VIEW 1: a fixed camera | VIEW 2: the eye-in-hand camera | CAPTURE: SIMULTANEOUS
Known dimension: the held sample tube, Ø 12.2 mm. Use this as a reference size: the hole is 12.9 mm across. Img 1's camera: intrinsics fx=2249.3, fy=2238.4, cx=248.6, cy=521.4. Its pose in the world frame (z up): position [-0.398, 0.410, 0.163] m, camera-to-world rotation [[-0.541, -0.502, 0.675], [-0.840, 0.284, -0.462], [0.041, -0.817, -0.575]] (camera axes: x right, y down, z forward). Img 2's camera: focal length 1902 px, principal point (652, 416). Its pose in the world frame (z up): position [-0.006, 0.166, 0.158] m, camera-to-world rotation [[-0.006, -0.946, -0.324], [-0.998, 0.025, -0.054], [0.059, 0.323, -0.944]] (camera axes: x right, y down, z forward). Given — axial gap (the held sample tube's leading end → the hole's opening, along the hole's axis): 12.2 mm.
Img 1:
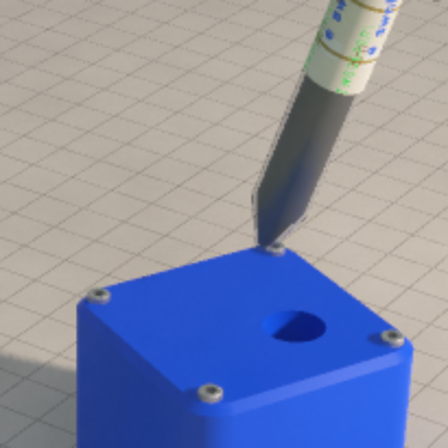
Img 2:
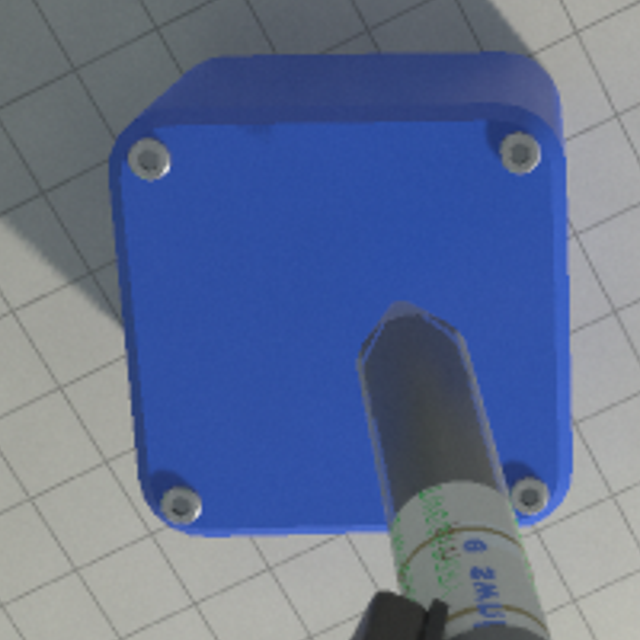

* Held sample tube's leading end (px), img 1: (262, 246)
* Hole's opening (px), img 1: (294, 326)
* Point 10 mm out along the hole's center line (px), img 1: (296, 282)
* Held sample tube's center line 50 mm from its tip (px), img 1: (349, 41)
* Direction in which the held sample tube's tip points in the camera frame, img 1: [-0.32, 0.69, 0.64]
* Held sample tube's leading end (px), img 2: (401, 311)
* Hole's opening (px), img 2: (412, 385)
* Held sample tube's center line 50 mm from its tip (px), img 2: (466, 584)
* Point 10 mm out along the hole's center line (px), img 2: (407, 412)
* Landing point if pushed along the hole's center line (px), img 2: (407, 284)
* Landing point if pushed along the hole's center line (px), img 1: (259, 298)
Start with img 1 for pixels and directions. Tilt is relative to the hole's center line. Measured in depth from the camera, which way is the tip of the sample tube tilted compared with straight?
Away from the camera
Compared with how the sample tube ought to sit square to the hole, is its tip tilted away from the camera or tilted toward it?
Away from the camera
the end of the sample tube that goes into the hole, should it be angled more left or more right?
right
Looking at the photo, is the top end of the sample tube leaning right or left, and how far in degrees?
Right, 17°
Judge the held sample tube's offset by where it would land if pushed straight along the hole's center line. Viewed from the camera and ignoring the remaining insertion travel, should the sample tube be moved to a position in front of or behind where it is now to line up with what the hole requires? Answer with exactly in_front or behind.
in_front
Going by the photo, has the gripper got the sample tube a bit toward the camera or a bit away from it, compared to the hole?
A bit away from the camera, 10.5 mm.
